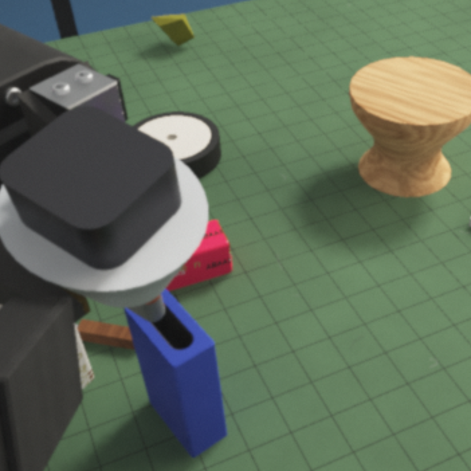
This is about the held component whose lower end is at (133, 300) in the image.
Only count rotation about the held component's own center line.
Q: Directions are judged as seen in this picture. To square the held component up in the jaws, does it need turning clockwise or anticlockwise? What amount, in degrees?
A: Clockwise, 4.4°

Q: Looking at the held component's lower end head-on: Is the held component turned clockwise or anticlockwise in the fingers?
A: Clockwise
